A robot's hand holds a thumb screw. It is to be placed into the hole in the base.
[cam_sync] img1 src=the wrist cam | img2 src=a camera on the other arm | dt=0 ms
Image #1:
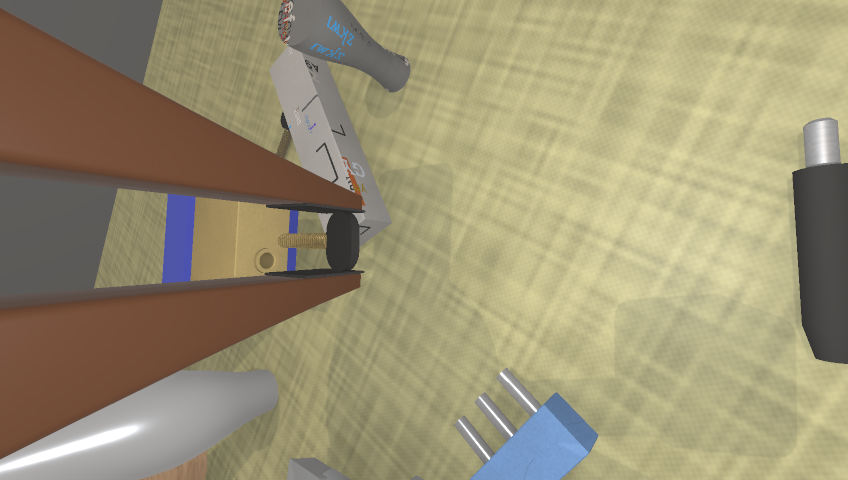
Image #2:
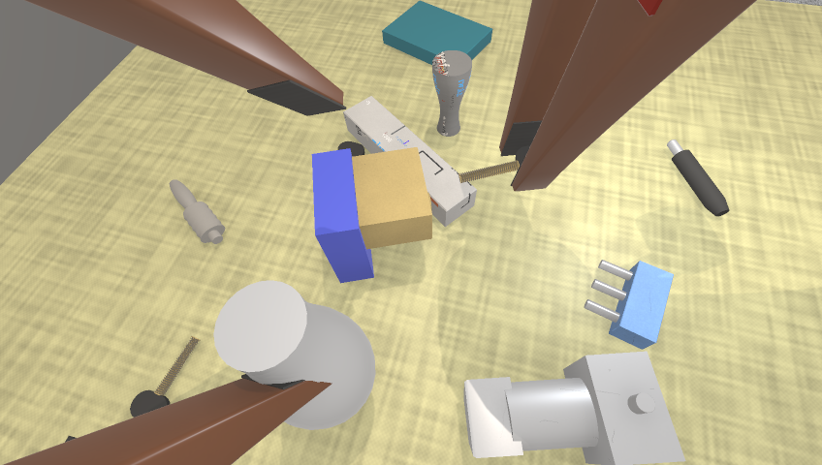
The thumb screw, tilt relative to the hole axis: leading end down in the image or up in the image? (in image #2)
Down
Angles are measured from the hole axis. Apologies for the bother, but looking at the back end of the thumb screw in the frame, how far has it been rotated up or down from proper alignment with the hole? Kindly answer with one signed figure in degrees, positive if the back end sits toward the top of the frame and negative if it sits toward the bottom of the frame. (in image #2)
+4°
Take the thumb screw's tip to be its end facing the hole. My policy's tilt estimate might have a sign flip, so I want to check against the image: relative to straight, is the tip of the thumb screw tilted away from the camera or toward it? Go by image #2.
The tip is tilted away from the camera.
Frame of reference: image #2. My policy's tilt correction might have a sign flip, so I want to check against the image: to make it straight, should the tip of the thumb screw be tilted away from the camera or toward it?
The tip should be tilted toward the camera.
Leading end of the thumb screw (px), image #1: [283, 240]
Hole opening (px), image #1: [267, 260]
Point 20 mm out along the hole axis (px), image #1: [302, 263]
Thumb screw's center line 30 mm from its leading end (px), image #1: [335, 241]
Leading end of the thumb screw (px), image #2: [459, 178]
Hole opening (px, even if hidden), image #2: [430, 202]
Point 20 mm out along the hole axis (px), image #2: [471, 195]
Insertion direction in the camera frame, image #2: [-0.99, 0.16, -0.04]
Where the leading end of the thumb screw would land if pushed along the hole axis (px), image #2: [427, 183]
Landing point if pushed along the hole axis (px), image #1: [257, 240]
